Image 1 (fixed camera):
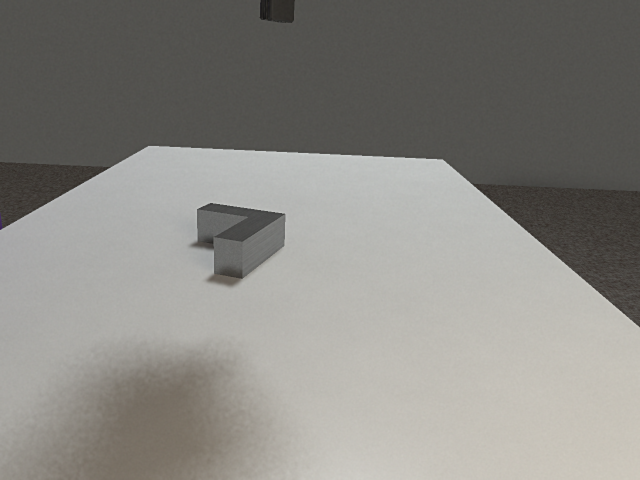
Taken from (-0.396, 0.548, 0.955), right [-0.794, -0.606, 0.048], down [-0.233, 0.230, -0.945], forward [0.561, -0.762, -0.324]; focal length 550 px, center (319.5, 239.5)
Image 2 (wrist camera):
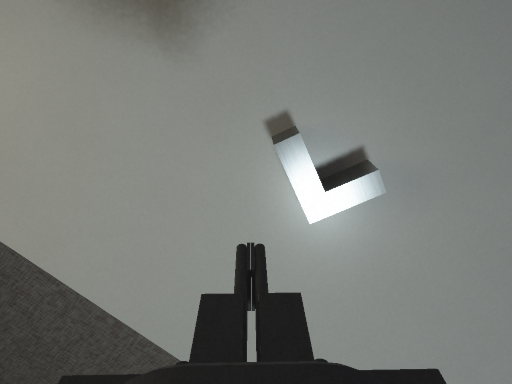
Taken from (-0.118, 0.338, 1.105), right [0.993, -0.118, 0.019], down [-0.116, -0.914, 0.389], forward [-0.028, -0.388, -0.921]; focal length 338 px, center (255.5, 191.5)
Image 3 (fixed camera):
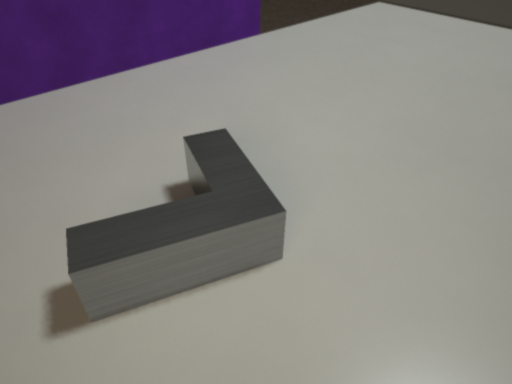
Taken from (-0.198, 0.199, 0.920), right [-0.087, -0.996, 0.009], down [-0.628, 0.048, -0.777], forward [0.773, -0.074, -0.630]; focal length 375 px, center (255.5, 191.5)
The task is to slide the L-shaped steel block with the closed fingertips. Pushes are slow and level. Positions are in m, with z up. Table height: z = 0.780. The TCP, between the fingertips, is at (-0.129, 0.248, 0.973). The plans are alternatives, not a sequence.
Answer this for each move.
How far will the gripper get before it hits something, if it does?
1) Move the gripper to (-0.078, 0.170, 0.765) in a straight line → About 0.177 m
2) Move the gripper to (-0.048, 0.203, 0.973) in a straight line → All the way
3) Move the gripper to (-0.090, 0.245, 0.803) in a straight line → About 0.166 m
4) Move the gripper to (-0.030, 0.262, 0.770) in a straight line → About 0.216 m
